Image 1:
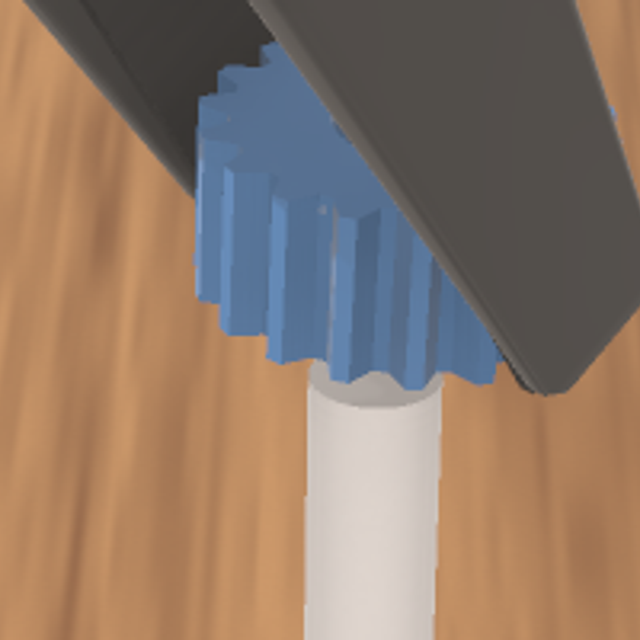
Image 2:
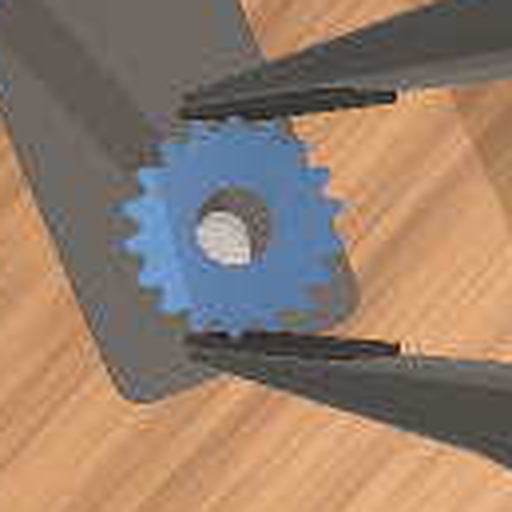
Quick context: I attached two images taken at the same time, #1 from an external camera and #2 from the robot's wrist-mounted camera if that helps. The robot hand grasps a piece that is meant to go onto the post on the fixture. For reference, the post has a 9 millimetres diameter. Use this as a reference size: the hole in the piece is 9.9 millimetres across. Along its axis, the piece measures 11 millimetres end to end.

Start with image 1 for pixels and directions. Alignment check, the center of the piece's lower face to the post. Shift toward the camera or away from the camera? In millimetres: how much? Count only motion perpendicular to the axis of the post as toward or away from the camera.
away, 4.9 mm
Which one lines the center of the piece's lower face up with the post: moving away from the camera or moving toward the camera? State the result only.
away
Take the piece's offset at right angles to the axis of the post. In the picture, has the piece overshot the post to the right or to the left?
It has overshot to the right.
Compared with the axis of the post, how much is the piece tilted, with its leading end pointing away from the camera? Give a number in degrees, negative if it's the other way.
2
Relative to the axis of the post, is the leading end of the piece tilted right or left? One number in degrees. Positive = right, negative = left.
-1
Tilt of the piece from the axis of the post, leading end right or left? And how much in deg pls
left, 1°
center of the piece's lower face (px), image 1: (400, 282)
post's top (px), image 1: (375, 375)
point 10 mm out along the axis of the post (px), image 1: (378, 240)
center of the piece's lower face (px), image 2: (234, 226)
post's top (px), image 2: (217, 257)
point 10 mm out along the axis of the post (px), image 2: (216, 262)
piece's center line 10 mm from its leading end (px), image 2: (234, 226)
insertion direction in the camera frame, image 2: [0.02, -0.05, 1.00]
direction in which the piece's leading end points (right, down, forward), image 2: [0.02, -0.01, 1.00]
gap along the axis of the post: 9.6 mm
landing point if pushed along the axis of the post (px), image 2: (234, 223)
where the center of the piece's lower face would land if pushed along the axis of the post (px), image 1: (396, 412)
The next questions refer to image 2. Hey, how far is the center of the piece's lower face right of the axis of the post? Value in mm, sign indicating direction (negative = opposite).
2.3
